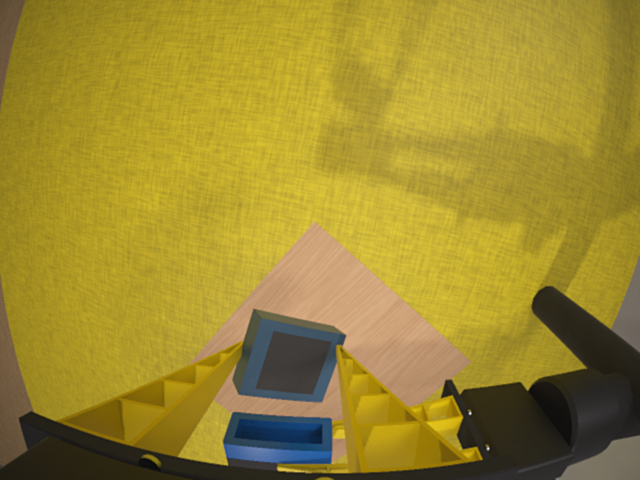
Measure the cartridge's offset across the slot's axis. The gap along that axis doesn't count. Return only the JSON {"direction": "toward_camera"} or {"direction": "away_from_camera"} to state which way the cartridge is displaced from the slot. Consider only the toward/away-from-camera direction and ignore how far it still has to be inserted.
{"direction": "away_from_camera"}
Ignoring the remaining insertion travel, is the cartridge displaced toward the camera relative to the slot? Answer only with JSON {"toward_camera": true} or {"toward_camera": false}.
{"toward_camera": false}
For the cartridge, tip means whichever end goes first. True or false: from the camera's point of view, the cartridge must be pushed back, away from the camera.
False
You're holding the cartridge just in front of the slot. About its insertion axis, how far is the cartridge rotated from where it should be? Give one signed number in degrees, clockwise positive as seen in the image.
-25°
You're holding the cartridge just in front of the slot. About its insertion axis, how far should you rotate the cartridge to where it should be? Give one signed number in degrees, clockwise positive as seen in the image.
+25°
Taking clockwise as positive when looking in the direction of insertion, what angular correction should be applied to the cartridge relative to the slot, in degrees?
25°
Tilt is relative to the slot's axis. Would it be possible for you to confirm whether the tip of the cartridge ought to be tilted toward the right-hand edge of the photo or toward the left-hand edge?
It ought to be tilted toward the right-hand edge.
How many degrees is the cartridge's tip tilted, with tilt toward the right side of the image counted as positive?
-19°
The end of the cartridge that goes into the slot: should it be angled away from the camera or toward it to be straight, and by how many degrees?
Away from the camera, 13°
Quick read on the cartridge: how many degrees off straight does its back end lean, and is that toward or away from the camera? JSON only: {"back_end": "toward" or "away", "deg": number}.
{"back_end": "away", "deg": 13}
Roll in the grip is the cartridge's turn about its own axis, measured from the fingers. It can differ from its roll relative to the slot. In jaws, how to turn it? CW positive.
+27°
